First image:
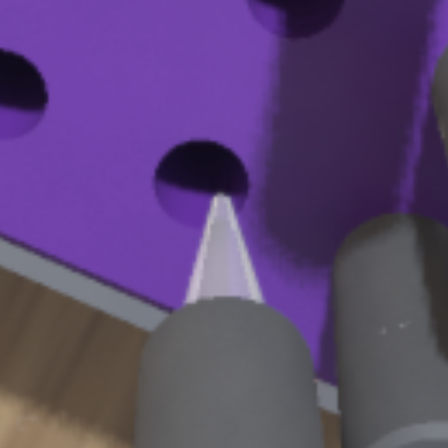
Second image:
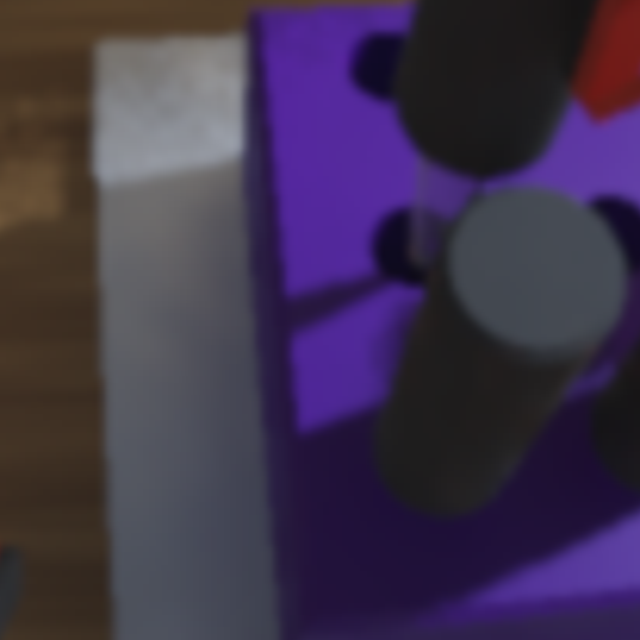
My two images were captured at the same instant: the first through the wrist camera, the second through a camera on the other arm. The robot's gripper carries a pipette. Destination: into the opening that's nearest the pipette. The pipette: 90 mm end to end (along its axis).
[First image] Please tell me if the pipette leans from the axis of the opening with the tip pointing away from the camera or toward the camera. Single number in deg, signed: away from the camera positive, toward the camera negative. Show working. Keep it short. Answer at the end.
Tip at (221, 203)
50 mm back along its center line: (227, 430)
If it were straight, that would be at (196, 414)
The difference has a component of 11.9 px away from the camera
At about 10.19 px/mm, that's 11.9 / 10.19 = 1.2 mm
Its tail end leans asin(1.2 / 50) = 1° that way, so its tip points toward the camera
=> -1

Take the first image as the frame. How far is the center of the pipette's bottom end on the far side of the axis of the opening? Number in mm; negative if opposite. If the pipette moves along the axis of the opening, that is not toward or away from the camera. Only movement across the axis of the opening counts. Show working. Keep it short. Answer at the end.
The first image: tip at (221, 203), opening at (201, 184)
The second image: tip at (419, 258), opening at (414, 246)
Let g be the gap along the axis, d the offset away from the first image's camera, and s the offset to the right in the first image
s ≈ 2.7 mm
In the first image it looks 1.8 mm out along the axis: 0.36 g + 0.93 d - 0.02 s = 1.8
In the second image it looks -1.1 mm out along the axis: 0.45 g - 0.57 d - 0.69 s = -1.1
Solving: g = 2.8 mm, d = 0.9 mm
=> 0.9

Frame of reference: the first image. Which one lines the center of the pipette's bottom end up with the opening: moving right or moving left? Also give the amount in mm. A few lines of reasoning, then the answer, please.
Tip at (221, 203), opening at (201, 184)
Gap along the axis ≈ 2.7 mm
Pushed straight in, it lands at (222, 194)
Its miss has a component of 22.5 px right
Scale that way ≈ 8.44 px/mm
Offset = 22.5 / 8.44 = 2.7 mm
=> Left, 2.7 mm

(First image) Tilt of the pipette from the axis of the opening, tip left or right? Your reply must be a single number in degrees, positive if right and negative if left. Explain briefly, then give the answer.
Tip at (221, 203)
50 mm back along its center line: (227, 430)
If it were straight, that would be at (196, 414)
The difference has a component of 33.6 px right
At about 11.49 px/mm, that's 33.6 / 11.49 = 2.9 mm
Its tail end leans asin(2.9 / 50) = 3° that way, so its tip points left
=> -3
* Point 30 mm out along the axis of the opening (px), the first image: (184, 290)
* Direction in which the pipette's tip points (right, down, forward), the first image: [0.04, -0.32, 0.94]
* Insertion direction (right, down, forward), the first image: [0.10, -0.29, 0.95]
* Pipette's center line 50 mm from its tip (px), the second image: (496, 51)
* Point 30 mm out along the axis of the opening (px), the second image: (452, 122)
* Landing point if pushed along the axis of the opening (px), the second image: (416, 267)
